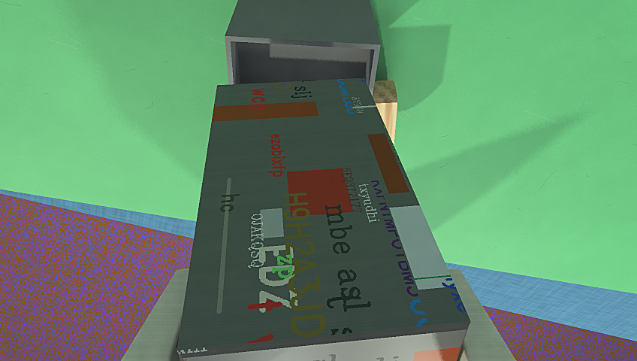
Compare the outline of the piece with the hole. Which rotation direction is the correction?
Clockwise
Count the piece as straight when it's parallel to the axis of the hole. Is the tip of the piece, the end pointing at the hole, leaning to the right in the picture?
No
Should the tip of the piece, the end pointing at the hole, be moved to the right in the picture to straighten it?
Yes
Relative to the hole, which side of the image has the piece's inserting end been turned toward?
Left
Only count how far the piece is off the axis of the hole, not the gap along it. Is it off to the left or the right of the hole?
left
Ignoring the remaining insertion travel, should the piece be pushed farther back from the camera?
No.
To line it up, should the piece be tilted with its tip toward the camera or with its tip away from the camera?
Tilt it 4° with its tip toward the camera.
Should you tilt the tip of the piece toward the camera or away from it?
toward
